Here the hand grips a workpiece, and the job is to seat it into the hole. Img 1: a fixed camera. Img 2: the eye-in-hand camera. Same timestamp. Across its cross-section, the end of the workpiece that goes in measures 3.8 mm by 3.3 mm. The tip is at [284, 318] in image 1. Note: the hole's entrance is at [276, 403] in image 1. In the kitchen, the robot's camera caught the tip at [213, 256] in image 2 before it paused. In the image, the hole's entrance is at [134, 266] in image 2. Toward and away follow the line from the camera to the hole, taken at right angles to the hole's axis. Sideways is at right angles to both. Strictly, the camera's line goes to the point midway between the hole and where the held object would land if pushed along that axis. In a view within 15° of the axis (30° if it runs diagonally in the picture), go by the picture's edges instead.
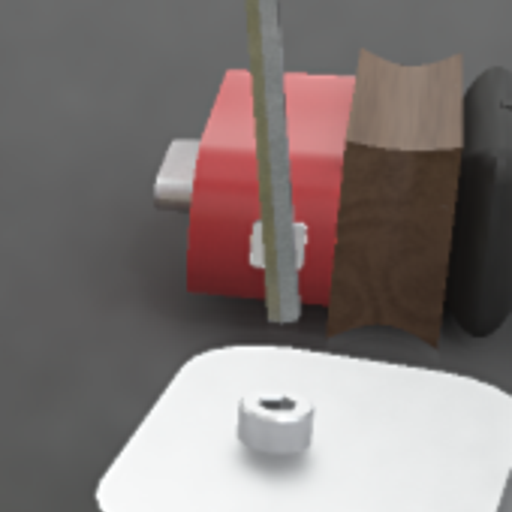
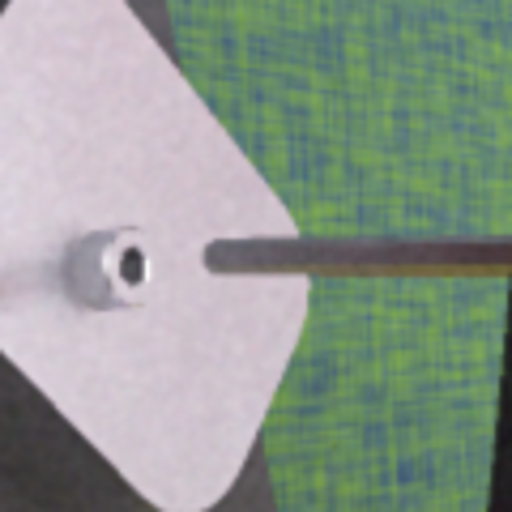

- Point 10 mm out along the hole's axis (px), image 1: [283, 326]
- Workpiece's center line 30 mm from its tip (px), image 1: [266, 67]
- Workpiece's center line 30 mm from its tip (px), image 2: [433, 256]
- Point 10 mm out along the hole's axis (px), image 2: [208, 258]
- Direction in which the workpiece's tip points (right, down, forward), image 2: [-0.79, 0.09, 0.61]
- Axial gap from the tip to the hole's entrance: 10.9 mm
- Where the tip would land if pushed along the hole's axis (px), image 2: [133, 265]
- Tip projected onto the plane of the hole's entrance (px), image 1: [276, 402]
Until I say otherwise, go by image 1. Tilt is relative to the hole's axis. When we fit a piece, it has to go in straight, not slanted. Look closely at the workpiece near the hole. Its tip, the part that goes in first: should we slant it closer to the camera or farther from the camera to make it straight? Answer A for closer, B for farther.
B
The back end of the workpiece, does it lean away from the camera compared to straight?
Yes
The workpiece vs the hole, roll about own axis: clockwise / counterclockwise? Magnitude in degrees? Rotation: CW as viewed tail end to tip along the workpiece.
Unclear from this view: somewhere between 21° clockwise and 14° counterclockwise. A closer look or another angle would help.
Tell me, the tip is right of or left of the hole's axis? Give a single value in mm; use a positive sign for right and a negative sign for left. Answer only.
0.0
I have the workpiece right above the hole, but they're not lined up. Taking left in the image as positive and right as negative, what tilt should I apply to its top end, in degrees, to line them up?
-8°
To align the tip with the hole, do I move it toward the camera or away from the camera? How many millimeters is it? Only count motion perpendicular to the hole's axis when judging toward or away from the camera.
Toward, 0.2 mm
